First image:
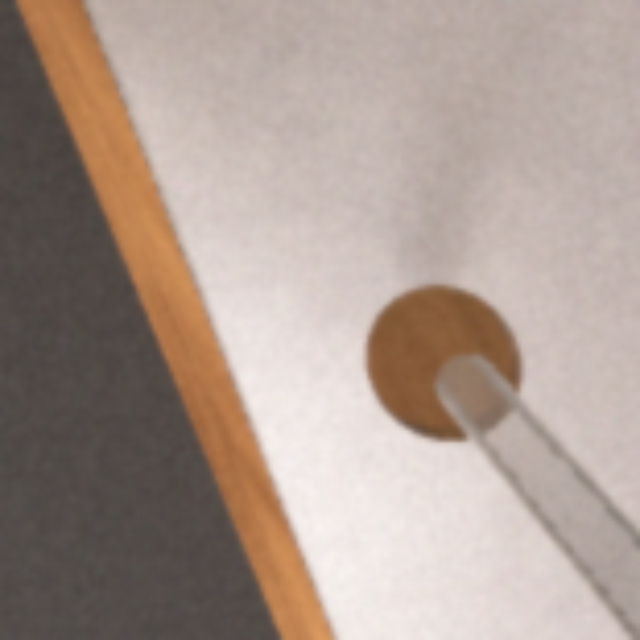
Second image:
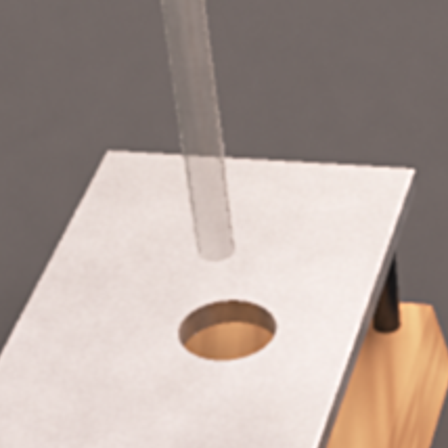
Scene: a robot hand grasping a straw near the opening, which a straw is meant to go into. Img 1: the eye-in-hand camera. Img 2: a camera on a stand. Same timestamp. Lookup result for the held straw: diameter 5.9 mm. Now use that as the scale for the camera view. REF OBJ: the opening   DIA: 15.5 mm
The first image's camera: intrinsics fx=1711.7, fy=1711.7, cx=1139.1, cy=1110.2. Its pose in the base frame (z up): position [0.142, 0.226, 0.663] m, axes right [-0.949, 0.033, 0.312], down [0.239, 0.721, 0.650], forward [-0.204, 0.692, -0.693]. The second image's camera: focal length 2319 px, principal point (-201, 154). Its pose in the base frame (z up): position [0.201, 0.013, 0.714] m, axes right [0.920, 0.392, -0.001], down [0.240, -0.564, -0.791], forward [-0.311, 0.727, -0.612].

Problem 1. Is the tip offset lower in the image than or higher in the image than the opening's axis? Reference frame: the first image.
higher
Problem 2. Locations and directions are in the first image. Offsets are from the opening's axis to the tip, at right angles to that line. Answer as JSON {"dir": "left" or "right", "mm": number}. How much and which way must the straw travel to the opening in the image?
{"dir": "right", "mm": 1.6}
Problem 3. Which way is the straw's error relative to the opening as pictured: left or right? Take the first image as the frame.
Left
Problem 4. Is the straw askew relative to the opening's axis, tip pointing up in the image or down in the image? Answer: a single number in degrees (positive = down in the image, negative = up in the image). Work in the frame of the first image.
0
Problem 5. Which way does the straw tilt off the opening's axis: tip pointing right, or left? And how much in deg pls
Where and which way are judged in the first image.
0 deg
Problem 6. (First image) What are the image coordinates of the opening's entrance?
(445, 365)
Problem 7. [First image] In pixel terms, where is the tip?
(469, 387)
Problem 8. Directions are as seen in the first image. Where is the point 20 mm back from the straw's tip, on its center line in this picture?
(530, 459)
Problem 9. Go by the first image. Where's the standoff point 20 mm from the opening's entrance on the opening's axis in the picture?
(499, 429)
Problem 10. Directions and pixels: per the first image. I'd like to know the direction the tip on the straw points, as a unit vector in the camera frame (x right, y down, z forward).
[-0.51, -0.58, 0.63]
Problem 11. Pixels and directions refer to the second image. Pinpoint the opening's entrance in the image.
(227, 329)
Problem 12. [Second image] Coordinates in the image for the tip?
(216, 250)
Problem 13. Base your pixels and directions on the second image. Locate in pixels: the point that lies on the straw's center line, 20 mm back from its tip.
(201, 141)
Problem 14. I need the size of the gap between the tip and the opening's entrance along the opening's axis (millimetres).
18.8
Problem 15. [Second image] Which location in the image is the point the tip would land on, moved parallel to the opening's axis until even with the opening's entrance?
(229, 346)
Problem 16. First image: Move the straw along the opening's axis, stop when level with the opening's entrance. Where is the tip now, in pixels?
(419, 328)
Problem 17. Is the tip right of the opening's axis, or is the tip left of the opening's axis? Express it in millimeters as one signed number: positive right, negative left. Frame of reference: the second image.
0.0
